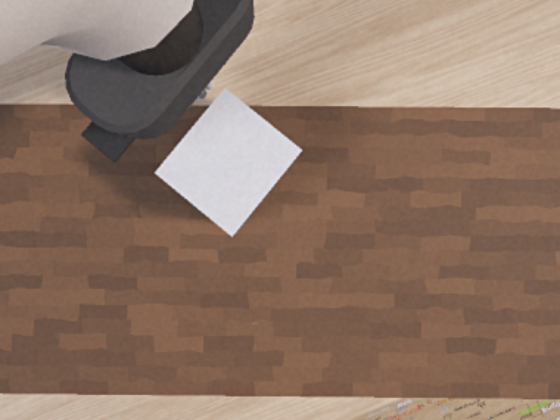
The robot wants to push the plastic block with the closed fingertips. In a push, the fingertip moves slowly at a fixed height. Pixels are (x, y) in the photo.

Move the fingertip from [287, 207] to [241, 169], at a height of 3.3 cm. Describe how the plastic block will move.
It slides along with almost no turn.

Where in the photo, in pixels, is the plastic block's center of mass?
[232, 162]

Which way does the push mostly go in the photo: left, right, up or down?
left
